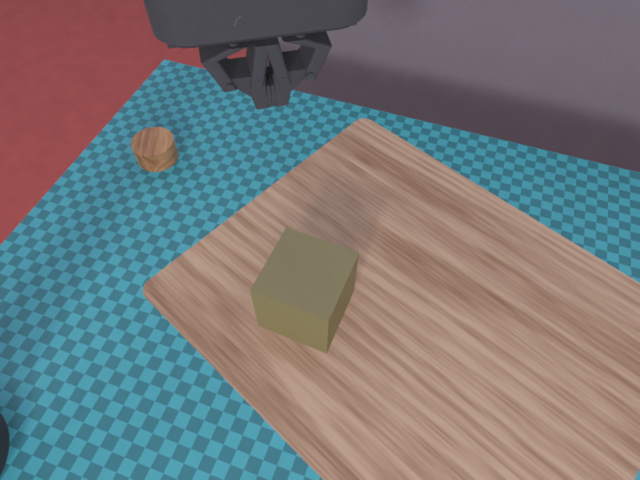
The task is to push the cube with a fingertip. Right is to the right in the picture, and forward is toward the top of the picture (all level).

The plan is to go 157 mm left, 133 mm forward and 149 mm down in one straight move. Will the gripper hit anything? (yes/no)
no
